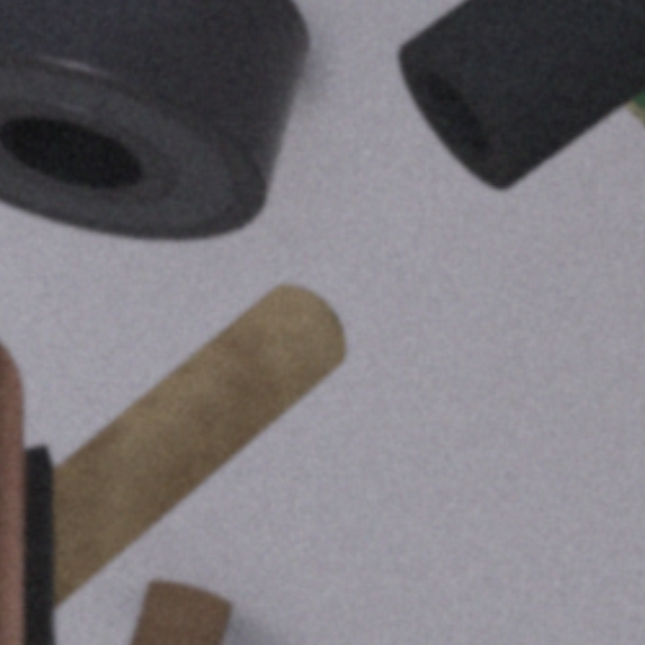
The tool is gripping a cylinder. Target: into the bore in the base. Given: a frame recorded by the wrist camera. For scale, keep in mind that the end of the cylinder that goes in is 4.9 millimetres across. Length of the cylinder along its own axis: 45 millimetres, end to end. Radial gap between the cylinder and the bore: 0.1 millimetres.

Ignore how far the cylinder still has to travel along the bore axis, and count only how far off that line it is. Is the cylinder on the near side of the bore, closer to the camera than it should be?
Yes
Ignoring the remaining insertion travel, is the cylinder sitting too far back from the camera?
No.
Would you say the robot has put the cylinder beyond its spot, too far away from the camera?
No
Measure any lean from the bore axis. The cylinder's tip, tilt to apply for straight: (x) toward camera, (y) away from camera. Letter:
x
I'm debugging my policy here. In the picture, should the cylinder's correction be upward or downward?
Upward
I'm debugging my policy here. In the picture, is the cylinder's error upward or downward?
Downward
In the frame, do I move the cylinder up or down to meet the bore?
up
